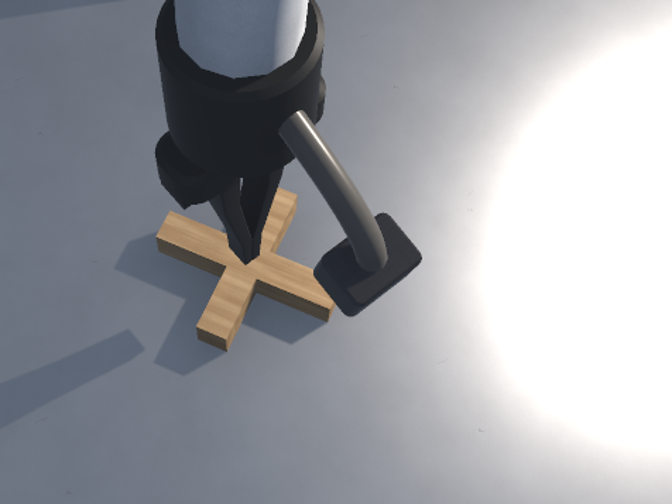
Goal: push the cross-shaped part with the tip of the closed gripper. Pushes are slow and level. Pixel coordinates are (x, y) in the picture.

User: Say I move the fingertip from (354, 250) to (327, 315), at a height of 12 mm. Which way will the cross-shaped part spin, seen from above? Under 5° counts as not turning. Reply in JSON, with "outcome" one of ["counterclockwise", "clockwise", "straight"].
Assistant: {"outcome": "clockwise"}

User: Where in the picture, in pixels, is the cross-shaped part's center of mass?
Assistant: (248, 266)
